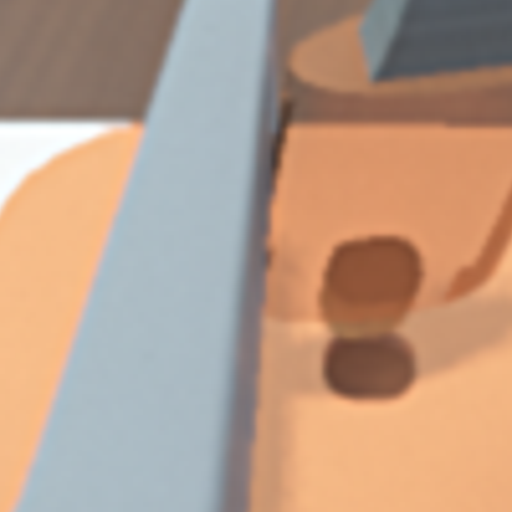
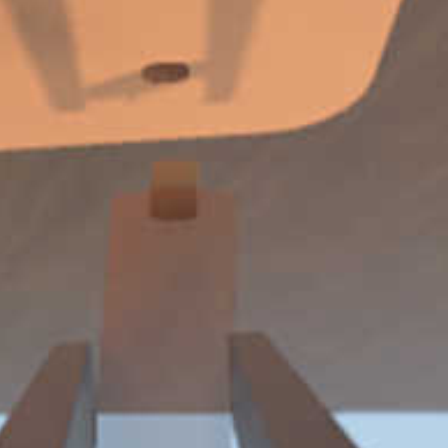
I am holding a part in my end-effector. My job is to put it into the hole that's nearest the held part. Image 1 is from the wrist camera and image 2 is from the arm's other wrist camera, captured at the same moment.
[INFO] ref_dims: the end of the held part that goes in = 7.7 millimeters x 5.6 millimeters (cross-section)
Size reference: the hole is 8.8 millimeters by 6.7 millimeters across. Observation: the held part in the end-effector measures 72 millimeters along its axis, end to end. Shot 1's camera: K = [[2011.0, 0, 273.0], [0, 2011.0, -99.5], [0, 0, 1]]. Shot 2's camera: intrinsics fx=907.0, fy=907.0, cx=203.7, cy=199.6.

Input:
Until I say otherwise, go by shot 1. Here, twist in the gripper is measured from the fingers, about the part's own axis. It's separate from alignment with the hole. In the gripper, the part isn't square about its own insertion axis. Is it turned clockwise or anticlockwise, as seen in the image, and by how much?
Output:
anticlockwise, 11.9°

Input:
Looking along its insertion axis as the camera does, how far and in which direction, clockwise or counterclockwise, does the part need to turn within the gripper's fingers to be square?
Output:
It needs to turn 11.9° clockwise in the fingers.
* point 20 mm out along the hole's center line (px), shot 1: [367, 296]

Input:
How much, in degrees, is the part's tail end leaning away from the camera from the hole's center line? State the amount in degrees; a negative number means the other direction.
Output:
0.6
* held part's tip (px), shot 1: [363, 304]
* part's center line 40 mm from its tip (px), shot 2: [162, 407]
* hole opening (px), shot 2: [165, 73]
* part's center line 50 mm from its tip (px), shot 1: [455, 43]

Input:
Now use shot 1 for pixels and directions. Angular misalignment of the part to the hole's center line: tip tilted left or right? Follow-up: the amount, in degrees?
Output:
left, 7.3°

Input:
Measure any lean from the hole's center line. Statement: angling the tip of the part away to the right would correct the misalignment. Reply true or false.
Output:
true
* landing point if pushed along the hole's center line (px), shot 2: [167, 71]
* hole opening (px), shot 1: [369, 365]
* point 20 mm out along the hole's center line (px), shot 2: [173, 173]
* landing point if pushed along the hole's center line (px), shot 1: [365, 368]
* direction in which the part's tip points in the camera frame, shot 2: [0.03, -0.91, 0.41]
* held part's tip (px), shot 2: [175, 167]

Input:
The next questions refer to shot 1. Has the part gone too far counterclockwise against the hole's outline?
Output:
Yes

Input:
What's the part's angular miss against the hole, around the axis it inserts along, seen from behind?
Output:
11.8 degrees counterclockwise

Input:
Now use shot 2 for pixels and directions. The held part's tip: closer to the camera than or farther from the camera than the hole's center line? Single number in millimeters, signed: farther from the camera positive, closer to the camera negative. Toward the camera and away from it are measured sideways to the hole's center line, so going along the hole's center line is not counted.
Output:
-0.3

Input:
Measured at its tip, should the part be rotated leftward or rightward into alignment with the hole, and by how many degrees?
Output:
Leftward, 7.2°
